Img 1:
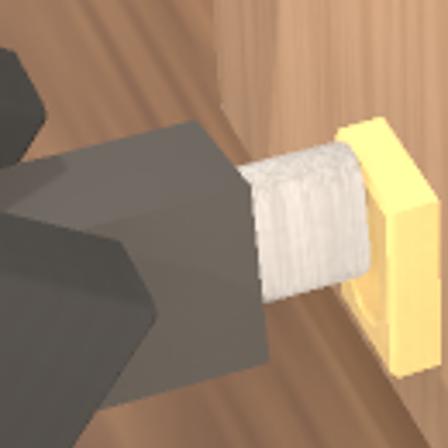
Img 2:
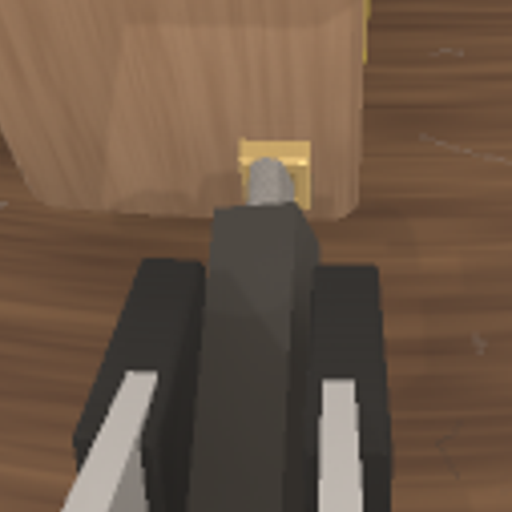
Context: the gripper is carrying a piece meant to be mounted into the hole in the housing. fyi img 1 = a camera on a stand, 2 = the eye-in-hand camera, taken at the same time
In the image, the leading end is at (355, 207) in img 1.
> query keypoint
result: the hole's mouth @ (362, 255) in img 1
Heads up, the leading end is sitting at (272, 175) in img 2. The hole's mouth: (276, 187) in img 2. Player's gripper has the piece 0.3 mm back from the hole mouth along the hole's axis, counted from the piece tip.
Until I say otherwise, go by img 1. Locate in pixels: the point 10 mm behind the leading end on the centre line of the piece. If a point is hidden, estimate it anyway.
(199, 248)
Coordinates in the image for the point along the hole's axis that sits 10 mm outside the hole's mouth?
(209, 302)
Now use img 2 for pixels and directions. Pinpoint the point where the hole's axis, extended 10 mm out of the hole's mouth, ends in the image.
(273, 254)
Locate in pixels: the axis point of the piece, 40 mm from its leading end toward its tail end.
(252, 472)
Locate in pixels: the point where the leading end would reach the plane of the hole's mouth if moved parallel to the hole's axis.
(272, 173)
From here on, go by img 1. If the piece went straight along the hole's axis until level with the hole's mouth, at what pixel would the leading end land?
(359, 206)
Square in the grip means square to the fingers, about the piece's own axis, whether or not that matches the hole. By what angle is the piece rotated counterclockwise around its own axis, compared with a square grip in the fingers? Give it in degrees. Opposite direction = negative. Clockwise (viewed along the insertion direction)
13
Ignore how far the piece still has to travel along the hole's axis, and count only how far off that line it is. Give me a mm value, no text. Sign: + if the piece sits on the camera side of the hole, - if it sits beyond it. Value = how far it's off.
2.4
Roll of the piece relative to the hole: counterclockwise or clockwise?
counterclockwise
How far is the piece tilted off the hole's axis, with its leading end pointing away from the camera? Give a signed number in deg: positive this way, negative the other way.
0
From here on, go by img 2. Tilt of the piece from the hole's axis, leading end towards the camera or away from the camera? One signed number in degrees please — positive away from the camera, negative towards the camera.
1
